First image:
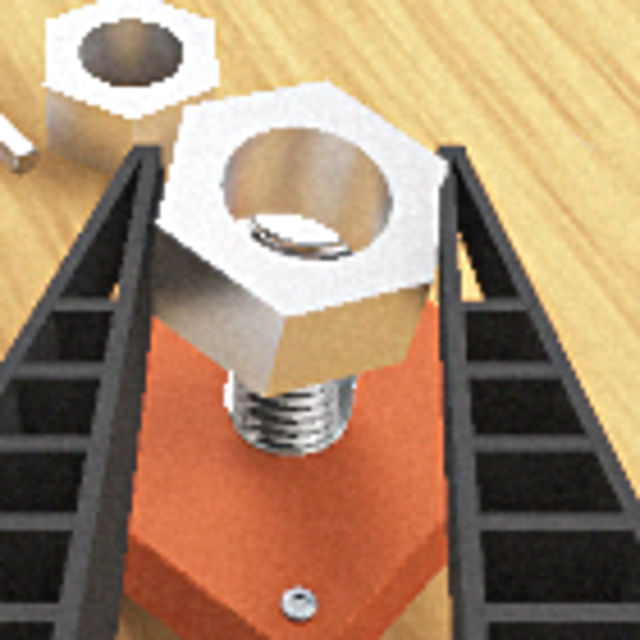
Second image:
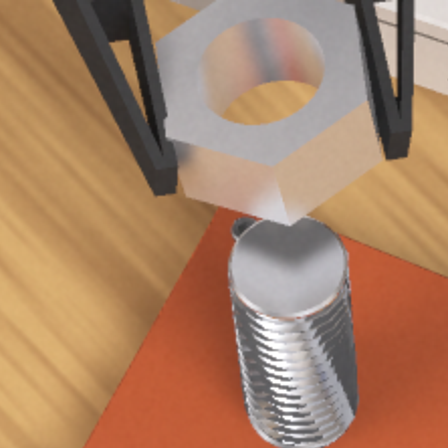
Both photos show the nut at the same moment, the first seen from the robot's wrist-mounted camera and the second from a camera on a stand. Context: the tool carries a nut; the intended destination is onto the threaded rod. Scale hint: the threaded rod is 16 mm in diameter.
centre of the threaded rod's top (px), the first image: (310, 193)
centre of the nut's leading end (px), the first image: (284, 278)
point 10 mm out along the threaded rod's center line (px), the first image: (317, 125)
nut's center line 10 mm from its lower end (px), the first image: (301, 215)
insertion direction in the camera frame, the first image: [-0.09, 0.69, 0.72]
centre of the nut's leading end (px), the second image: (278, 133)
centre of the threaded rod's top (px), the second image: (287, 264)
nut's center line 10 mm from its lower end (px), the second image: (265, 87)
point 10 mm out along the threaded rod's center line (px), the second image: (283, 224)
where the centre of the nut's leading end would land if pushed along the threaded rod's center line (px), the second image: (280, 151)
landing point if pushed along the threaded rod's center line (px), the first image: (282, 307)
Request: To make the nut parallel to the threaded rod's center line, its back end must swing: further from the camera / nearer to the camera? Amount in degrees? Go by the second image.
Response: 4 degrees nearer
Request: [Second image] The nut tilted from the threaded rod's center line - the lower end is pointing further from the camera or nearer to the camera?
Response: nearer
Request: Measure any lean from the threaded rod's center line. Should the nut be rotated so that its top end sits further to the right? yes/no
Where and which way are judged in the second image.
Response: yes
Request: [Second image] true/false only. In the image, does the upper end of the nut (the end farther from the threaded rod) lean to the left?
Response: true
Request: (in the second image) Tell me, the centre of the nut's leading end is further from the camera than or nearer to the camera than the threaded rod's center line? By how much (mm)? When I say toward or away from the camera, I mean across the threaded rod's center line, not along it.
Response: 16.9 mm further
